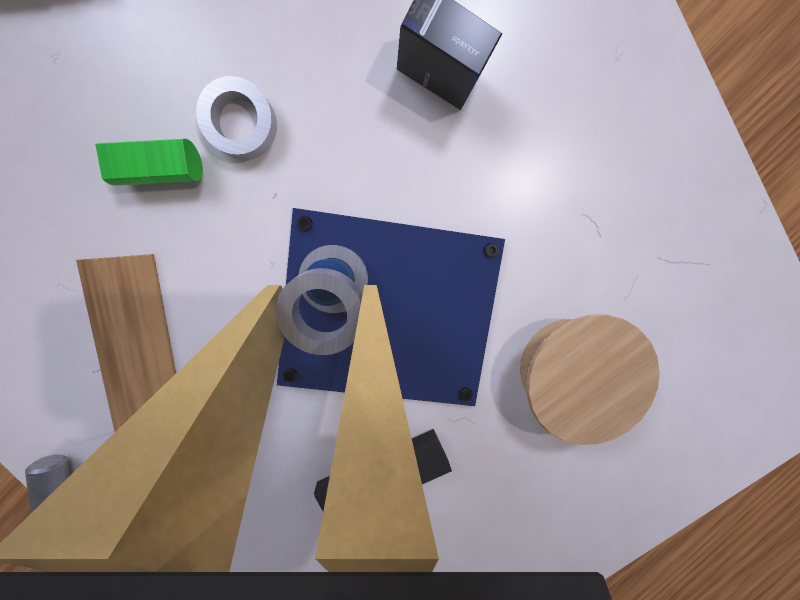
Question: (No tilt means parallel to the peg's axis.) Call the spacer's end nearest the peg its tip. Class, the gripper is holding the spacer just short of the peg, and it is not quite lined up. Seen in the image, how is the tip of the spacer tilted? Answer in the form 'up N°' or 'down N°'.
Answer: up 8.8°

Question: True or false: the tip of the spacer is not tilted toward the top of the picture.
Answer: False

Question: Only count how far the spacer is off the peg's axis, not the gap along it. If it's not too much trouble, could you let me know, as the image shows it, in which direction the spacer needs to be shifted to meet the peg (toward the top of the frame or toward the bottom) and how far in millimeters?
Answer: Toward the top of the frame, 8 mm

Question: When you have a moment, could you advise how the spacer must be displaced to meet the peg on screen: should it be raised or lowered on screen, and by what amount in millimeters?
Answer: Raised, 8 mm
